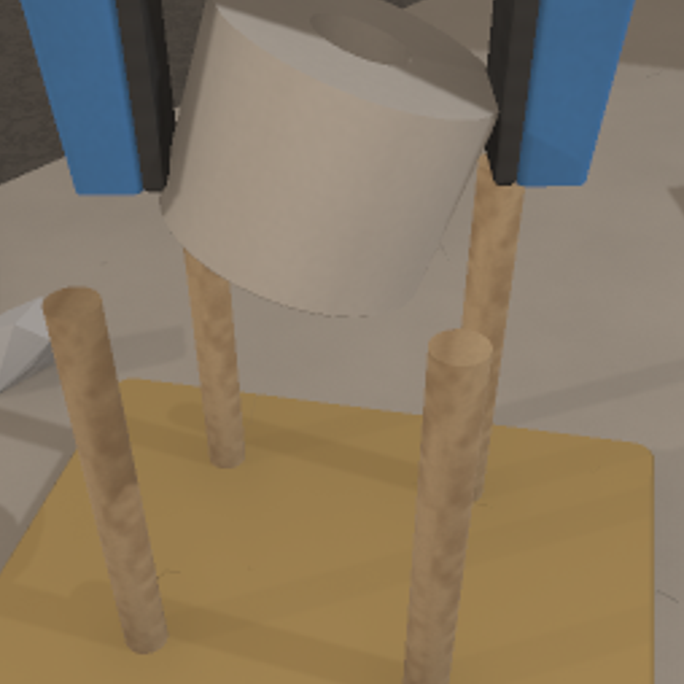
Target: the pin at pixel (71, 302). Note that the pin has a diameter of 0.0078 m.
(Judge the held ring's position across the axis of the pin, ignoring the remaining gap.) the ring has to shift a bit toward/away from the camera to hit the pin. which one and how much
away, 27.5 mm
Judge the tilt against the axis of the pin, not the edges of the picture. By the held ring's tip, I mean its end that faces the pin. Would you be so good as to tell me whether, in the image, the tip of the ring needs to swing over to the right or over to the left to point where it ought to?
It needs to swing 19.8° over to the right.
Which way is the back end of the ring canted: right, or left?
It's canted right.
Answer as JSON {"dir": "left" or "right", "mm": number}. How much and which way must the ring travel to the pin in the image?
{"dir": "left", "mm": 25.5}
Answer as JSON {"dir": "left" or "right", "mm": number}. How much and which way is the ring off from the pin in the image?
{"dir": "right", "mm": 25.5}
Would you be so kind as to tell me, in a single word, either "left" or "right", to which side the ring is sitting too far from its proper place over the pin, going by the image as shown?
right
